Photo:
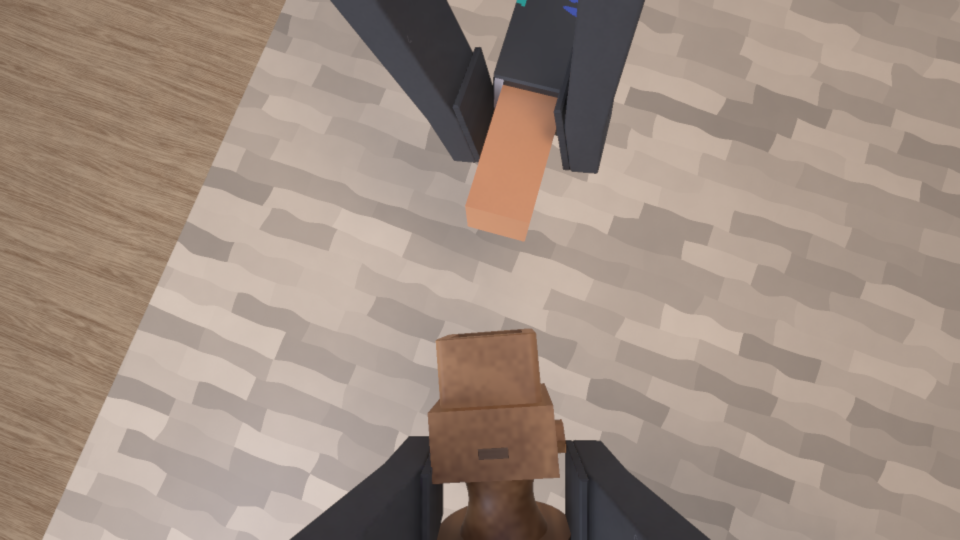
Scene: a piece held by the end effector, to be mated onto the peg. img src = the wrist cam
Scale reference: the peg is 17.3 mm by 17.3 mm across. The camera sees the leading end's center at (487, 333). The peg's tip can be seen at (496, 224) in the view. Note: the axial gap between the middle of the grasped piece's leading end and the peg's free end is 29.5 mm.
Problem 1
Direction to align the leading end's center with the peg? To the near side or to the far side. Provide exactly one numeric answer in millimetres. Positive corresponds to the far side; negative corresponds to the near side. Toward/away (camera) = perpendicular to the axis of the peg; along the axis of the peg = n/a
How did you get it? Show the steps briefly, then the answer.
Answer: Leading end at (487, 333), peg at (496, 224)
Gap along the axis ≈ 29.5 mm
Pushed straight on, it lands at (517, 228)
Its miss has a component of 2.5 px to the near side
Scale that way ≈ 1.12 px/mm
Offset = 2.5 / 1.12 = 2.2 mm
Answer: 2.2

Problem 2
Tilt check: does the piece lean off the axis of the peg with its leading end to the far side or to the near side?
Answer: Near side

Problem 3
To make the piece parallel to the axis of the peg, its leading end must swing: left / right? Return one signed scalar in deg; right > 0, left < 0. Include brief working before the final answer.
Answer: Leading end at (487, 333)
30 mm back along its center line: (497, 452)
If it were straight, that would be at (454, 451)
The difference has a component of 42.9 px right
At about 4.03 px/mm, that's 42.9 / 4.03 = 10.6 mm
Its tail end leans asin(10.6 / 30) = 21° that way, so its leading end points left
Answer: 21
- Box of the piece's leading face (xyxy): [434, 328, 536, 339]
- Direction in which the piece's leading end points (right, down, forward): [-0.08, -0.99, 0.09]
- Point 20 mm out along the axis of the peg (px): (476, 293)
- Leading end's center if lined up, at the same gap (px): (466, 327)
